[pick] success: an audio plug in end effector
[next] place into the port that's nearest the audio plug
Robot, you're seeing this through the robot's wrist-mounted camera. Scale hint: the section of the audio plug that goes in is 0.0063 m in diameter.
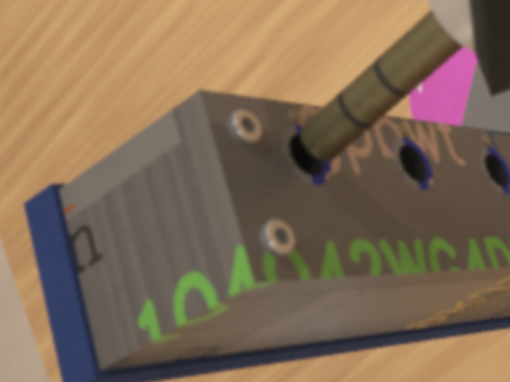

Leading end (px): (314, 145)
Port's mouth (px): (306, 155)
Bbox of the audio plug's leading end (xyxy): [302, 132, 327, 158]
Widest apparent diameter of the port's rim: 47 px
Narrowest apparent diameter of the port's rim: 28 px
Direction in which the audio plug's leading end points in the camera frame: [-0.69, 0.57, 0.44]
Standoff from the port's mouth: 3.0 mm
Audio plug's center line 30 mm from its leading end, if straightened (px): (479, 41)
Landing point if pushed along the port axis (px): (300, 154)
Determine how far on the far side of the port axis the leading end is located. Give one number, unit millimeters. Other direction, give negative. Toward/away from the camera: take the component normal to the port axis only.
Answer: -1.3
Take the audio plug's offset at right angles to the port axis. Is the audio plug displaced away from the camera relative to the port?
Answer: No
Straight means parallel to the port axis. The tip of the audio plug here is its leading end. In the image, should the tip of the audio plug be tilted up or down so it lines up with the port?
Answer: up
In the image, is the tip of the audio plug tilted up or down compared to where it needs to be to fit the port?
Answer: down
